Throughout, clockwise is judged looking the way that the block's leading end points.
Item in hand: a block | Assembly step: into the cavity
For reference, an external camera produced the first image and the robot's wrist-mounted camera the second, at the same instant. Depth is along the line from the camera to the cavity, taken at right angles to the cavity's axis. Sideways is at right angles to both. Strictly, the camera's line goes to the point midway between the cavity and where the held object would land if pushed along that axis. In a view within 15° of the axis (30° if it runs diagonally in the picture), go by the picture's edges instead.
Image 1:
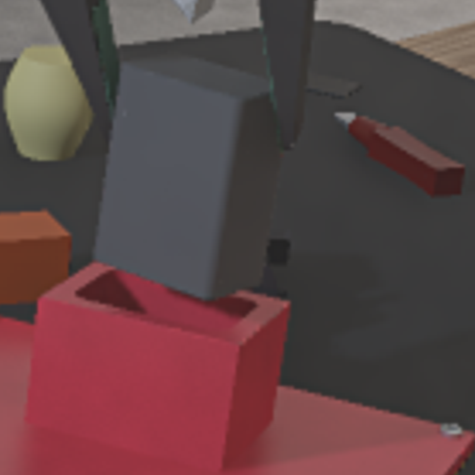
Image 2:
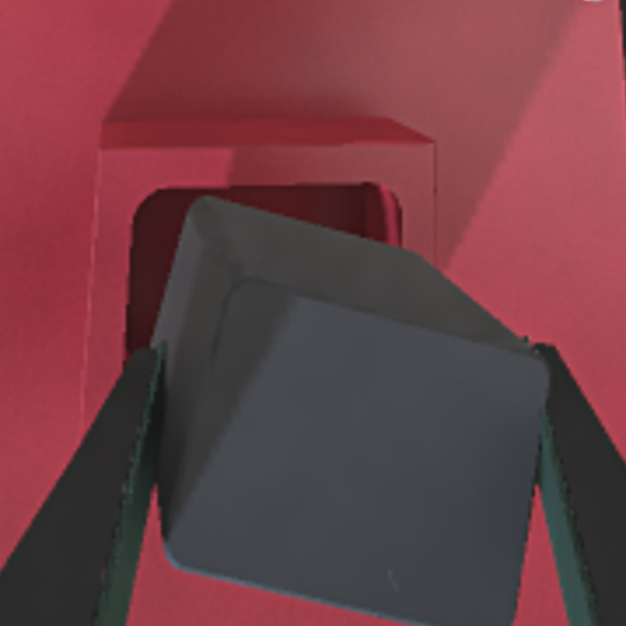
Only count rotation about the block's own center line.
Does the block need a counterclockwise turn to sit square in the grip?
Yes
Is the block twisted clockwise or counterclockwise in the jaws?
Clockwise
